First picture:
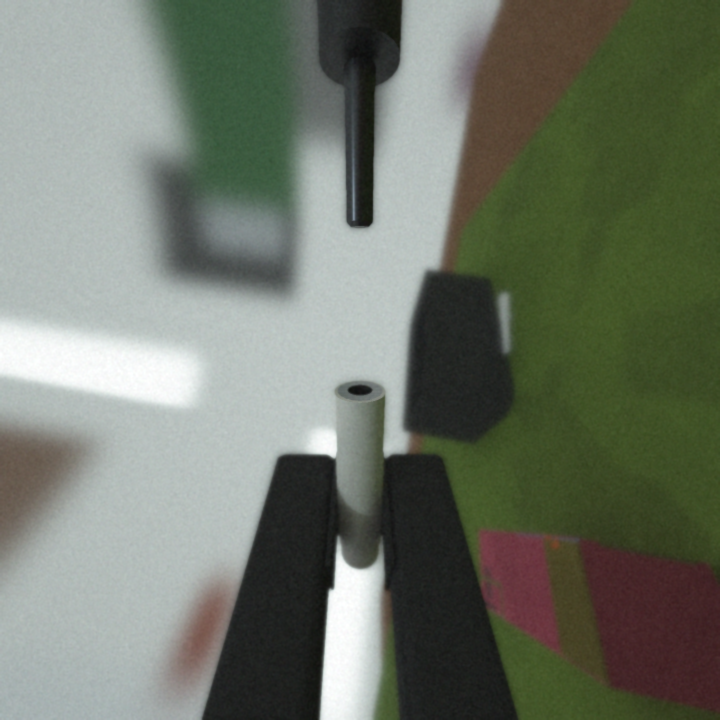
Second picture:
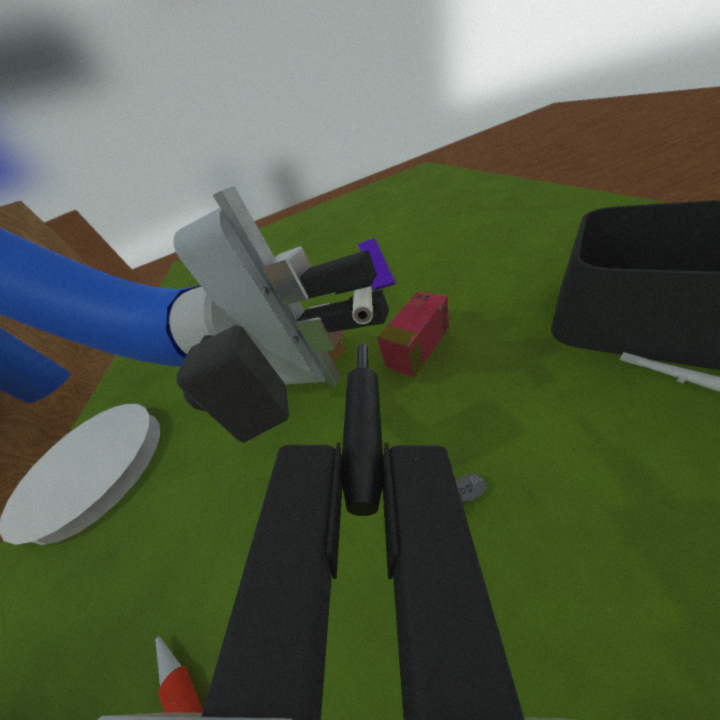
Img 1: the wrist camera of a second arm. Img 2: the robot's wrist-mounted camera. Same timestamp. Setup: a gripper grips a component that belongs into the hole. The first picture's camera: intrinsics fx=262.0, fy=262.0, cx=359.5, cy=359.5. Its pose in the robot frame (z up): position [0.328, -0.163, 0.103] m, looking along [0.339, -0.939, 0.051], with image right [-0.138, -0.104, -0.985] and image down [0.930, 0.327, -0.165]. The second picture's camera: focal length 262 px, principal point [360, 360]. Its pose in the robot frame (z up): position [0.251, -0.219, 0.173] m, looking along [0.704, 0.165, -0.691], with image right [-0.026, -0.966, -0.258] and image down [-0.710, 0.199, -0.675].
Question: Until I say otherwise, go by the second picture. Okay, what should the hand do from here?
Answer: It's lined up and straight, so slide it straight in.
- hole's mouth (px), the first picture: [360, 390]
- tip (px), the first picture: [359, 227]
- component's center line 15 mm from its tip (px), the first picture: [359, 94]
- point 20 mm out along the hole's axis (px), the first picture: [360, 269]
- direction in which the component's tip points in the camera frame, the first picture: [0.00, 0.94, 0.33]
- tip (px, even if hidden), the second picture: [362, 347]
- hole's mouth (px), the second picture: [362, 315]
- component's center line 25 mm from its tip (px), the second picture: [362, 394]
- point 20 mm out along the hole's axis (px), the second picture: [362, 339]
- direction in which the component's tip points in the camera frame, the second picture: [0.01, -0.61, 0.79]
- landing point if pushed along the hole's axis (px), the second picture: [362, 315]
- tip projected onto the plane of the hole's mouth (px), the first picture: [359, 389]
